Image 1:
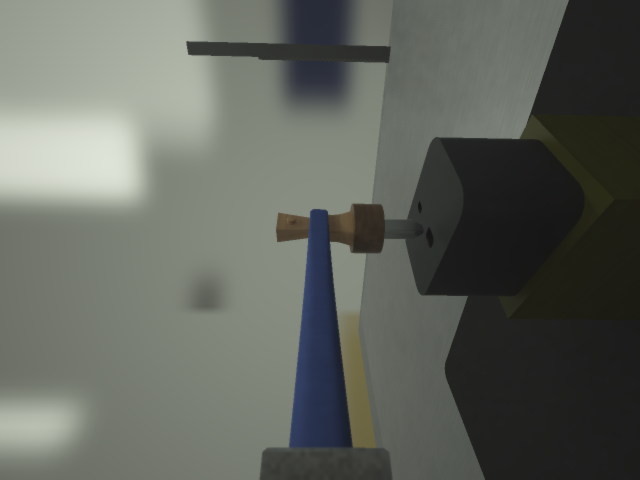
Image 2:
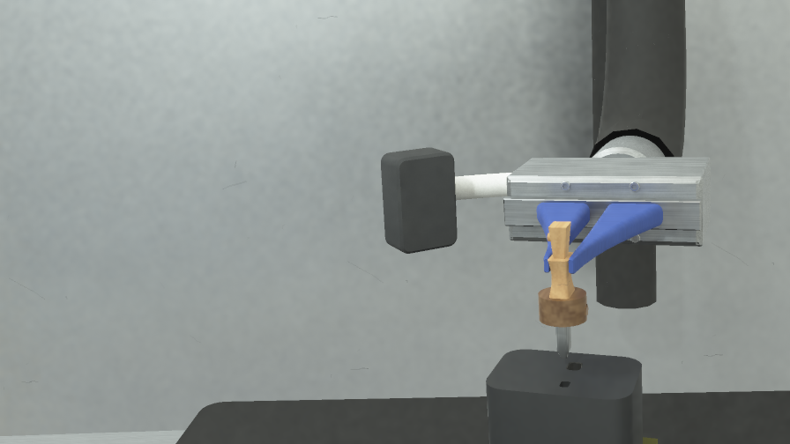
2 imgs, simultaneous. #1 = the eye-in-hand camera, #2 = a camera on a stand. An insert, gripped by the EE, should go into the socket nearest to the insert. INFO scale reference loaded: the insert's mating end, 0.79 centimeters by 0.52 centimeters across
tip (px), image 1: x=422, y=229
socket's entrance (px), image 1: x=429, y=237
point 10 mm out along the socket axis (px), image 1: x=405, y=237
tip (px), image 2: x=564, y=357
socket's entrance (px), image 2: x=574, y=366
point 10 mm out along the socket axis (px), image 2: x=573, y=343
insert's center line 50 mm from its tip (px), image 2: x=560, y=243
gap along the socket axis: 3.9 mm
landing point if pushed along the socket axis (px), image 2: x=564, y=365
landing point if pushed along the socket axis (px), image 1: x=431, y=229
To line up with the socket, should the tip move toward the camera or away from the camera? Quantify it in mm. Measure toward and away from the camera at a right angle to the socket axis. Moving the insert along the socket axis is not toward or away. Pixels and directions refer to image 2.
toward, 0.2 mm
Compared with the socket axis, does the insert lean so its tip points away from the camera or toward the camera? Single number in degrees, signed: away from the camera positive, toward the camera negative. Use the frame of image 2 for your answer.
0
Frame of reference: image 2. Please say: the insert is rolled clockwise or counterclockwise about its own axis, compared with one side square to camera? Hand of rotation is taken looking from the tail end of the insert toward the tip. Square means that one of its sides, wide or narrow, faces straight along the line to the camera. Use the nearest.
clockwise
